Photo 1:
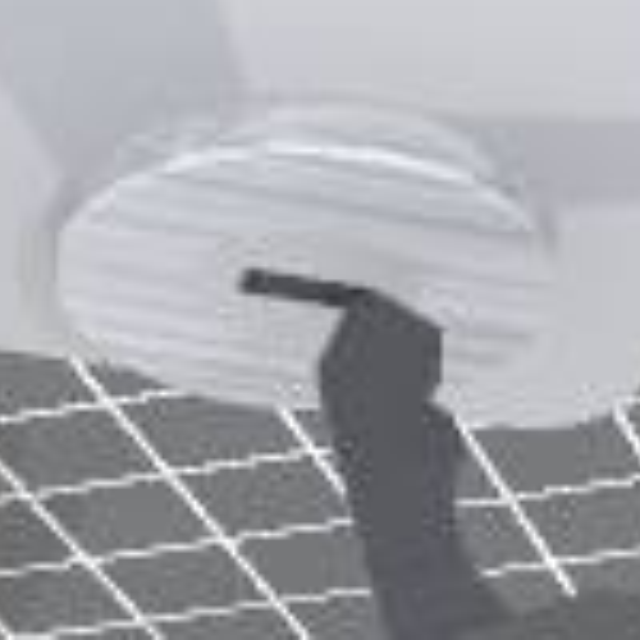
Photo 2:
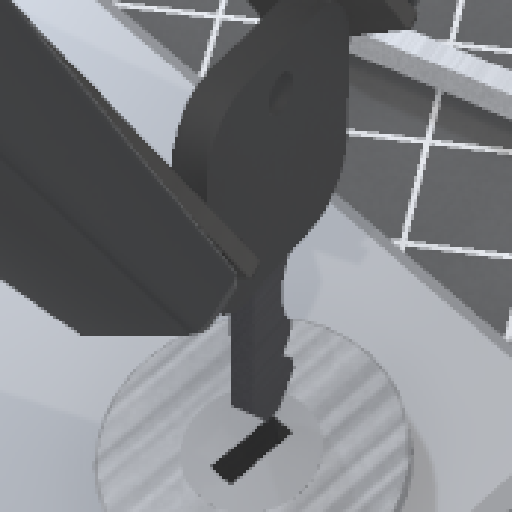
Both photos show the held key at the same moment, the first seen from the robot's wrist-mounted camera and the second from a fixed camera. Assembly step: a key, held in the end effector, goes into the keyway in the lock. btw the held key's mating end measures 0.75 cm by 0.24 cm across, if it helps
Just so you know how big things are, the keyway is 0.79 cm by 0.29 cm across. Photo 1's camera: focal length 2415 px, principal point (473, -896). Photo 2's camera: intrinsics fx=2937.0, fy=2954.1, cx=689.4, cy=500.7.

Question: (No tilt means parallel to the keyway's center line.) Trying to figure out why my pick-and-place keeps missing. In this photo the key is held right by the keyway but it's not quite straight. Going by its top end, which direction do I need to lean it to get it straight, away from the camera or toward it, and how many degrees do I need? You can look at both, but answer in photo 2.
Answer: Toward the camera, 13.7°
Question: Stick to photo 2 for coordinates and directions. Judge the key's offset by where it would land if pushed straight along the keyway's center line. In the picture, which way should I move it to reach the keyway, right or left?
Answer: left
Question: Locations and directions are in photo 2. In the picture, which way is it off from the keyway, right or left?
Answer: right
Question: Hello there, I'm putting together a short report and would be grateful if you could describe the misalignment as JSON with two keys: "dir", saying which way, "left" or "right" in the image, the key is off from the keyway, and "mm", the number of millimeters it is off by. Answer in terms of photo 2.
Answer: {"dir": "right", "mm": 2.1}
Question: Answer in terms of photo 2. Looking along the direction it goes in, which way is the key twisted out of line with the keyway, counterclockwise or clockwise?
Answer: It's twisted 18.7° counterclockwise out of line.
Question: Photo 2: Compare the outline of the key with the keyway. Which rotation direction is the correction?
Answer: Clockwise
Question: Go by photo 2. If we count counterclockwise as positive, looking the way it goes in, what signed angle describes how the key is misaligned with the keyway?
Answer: 18.7°
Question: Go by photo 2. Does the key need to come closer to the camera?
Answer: Yes.
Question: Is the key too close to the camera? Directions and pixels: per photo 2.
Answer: No.
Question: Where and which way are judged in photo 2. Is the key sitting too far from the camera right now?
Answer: Yes
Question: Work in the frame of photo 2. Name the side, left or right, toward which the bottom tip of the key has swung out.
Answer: left
